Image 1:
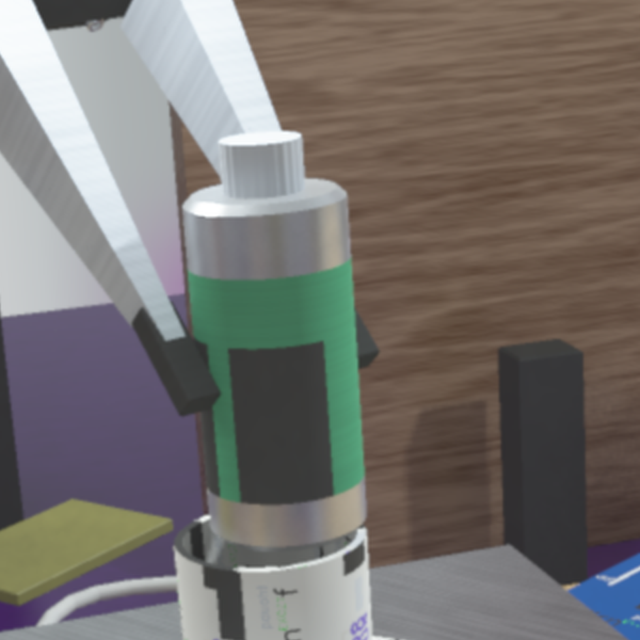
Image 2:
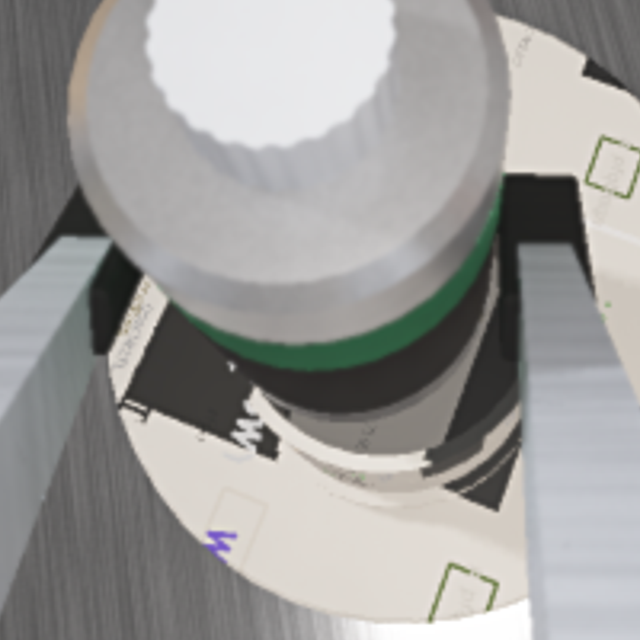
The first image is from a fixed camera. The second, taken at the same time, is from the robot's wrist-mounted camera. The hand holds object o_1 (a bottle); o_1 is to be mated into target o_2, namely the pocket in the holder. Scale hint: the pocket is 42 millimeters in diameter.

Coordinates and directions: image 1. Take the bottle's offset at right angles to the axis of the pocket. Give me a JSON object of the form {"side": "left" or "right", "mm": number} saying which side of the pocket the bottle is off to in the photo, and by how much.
{"side": "right", "mm": 4.6}
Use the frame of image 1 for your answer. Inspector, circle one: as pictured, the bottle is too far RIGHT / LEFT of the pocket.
Right
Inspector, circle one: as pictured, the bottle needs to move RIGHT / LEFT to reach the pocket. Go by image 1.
Left
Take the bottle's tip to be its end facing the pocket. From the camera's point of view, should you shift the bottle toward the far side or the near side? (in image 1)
The near side
